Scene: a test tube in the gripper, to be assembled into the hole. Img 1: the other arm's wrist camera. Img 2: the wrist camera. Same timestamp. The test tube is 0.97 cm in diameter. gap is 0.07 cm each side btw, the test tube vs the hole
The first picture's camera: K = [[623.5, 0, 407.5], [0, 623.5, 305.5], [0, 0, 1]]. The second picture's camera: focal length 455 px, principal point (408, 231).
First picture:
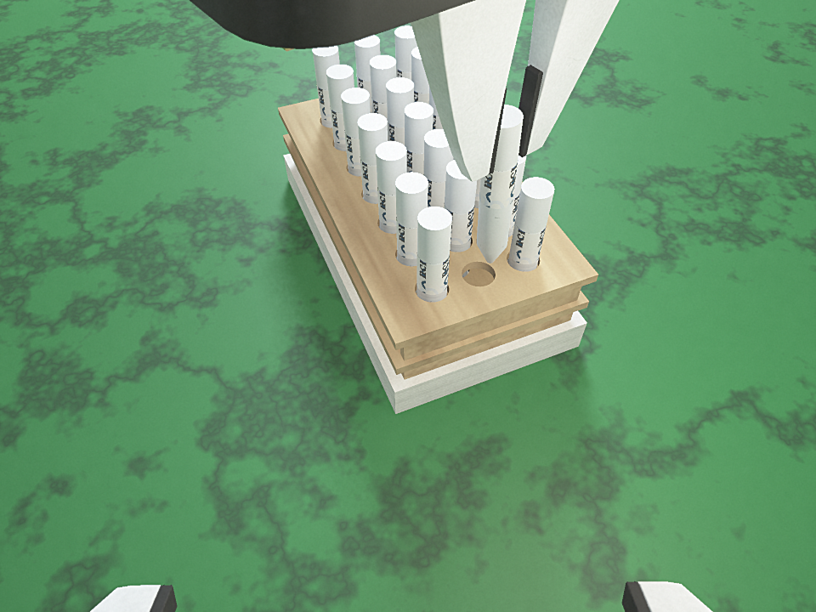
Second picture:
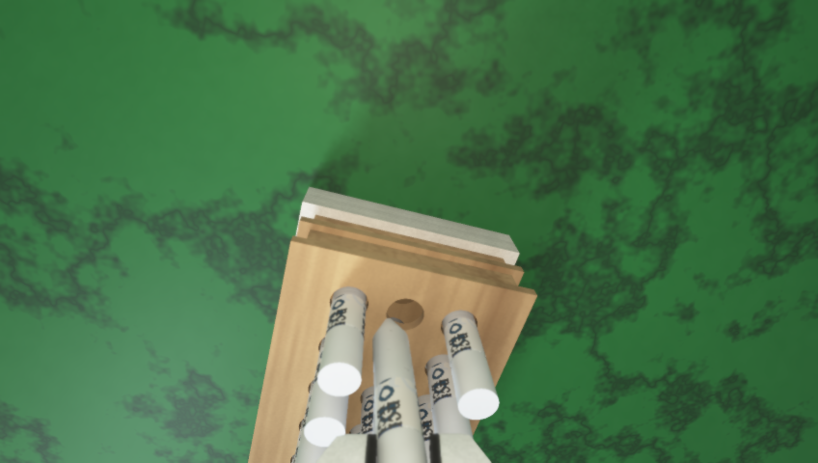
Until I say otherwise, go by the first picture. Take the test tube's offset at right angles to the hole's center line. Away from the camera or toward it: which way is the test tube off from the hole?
away
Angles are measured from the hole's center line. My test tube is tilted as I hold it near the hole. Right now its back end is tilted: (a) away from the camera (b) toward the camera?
b
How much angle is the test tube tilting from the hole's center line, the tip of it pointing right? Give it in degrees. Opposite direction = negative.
2
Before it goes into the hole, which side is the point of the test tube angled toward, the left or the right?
It's angled toward the right.
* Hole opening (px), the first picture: (478, 273)
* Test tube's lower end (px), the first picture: (490, 260)
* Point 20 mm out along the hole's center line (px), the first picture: (484, 229)
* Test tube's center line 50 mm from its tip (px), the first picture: (502, 134)
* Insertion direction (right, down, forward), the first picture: [0.00, 0.63, 0.78]
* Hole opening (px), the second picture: (405, 314)
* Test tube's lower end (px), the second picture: (388, 321)
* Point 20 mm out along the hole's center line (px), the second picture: (408, 361)
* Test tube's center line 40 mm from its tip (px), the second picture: (399, 437)
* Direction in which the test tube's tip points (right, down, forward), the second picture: [-0.10, -0.41, 0.90]
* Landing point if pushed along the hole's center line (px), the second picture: (388, 315)
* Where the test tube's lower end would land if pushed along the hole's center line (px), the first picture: (489, 266)
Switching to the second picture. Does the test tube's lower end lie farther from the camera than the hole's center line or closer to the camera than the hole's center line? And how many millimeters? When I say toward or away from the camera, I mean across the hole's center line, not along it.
0.0 mm
